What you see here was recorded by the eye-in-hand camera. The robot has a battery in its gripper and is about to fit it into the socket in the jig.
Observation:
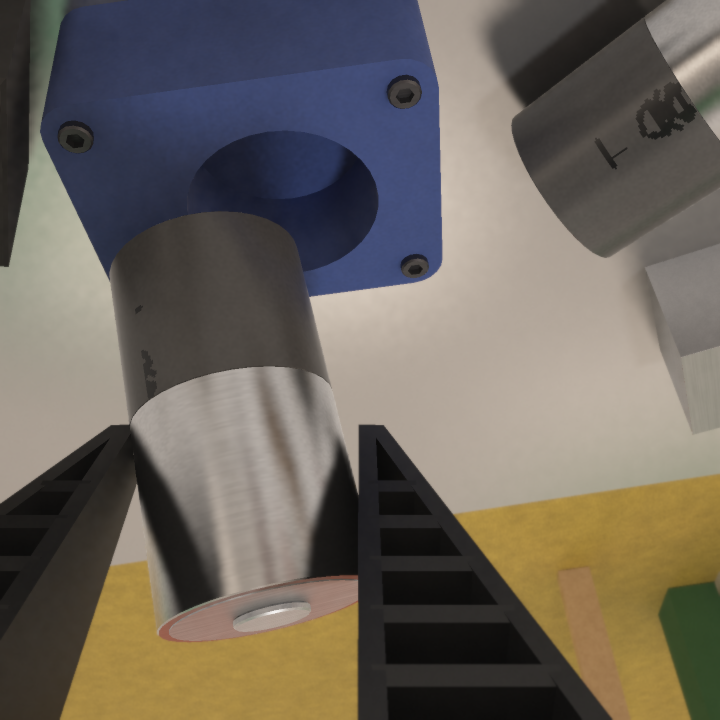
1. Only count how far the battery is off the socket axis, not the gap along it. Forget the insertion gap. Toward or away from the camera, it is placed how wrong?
Too far away from the camera
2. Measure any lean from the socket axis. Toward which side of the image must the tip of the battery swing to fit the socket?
Right
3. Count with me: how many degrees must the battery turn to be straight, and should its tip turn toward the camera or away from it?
10 degrees, away from the camera.
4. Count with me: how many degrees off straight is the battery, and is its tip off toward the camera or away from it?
10 degrees, toward the camera.
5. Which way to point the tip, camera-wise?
Away from the camera.
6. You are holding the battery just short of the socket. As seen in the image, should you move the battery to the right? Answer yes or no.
Yes
